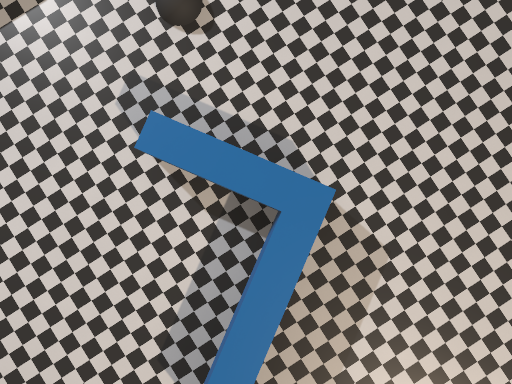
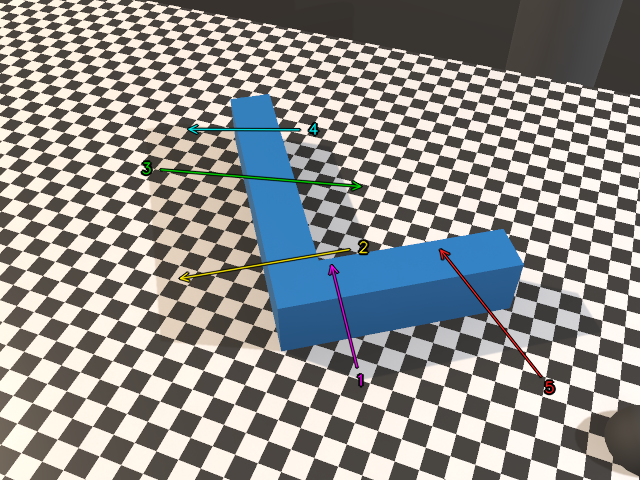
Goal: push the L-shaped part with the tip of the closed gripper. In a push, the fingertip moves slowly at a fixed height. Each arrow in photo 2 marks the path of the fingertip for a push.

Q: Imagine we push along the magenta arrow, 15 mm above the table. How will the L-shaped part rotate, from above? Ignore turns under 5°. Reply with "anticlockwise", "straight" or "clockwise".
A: straight

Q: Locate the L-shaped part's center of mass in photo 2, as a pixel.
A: (322, 233)
